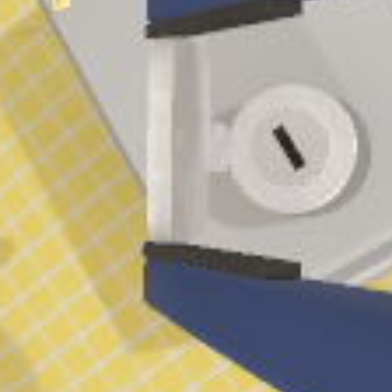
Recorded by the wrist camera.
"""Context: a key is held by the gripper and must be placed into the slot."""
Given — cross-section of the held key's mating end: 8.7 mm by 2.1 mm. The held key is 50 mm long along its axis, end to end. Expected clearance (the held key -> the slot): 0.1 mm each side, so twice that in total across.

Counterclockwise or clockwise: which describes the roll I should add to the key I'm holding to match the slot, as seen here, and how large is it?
Counterclockwise, 33°.
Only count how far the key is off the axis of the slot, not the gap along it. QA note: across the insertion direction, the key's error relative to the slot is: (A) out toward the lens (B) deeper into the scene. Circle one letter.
B
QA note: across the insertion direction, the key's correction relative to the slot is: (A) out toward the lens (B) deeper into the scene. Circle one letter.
A
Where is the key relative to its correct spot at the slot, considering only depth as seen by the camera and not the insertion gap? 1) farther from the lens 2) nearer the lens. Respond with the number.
1
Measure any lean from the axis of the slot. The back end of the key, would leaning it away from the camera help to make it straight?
Yes
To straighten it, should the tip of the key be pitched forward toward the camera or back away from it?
The tip should be pitched forward toward the camera.
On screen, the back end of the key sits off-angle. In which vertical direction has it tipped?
Down
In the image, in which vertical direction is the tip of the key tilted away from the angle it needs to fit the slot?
Up
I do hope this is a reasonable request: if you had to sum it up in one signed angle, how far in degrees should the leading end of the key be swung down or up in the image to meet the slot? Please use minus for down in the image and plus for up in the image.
-2°
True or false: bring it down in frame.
False
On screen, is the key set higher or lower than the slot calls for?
lower
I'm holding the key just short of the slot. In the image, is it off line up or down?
down
